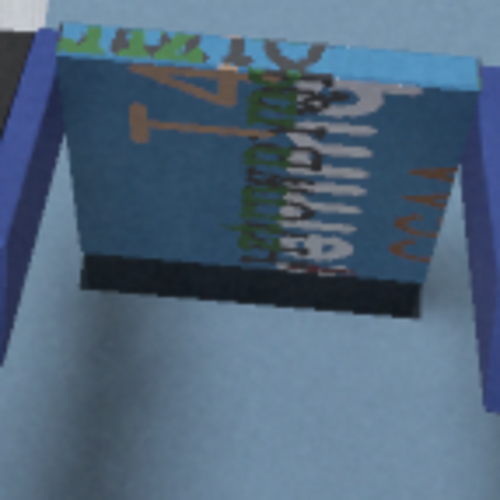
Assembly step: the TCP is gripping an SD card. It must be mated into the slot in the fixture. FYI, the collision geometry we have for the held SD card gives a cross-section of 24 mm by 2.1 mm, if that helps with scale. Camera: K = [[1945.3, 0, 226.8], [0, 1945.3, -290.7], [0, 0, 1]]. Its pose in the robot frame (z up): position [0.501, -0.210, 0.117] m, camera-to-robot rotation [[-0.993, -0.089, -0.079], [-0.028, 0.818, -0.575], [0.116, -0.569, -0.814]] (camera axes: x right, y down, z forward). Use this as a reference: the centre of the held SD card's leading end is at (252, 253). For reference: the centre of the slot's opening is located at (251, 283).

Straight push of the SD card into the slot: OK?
Yes. It's lined up and straight, so guide it straight in.
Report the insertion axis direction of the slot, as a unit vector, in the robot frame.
[-0.10, 0.01, -1.00]
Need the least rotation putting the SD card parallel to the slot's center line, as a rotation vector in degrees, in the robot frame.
[0, 0, 0]
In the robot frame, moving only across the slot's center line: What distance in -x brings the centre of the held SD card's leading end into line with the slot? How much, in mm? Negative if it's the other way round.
0.1
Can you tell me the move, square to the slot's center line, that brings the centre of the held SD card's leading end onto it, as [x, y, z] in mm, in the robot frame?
[-0.1, -0.4, 0.0]
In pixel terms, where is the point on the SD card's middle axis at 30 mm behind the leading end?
(267, 70)
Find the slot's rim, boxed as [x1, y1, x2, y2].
[78, 248, 422, 319]
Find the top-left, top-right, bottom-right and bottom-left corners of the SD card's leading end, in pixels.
(84, 224), (424, 254), (424, 283), (80, 253)
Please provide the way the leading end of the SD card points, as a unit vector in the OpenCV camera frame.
[-0.02, 0.58, 0.81]
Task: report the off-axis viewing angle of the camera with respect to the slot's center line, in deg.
19°
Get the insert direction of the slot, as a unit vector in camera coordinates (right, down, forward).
[-0.02, 0.58, 0.81]
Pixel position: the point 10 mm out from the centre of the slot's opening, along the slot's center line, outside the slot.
(254, 234)
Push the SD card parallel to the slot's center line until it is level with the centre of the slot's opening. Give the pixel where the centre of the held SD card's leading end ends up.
(250, 288)
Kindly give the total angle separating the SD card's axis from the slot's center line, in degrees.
0°
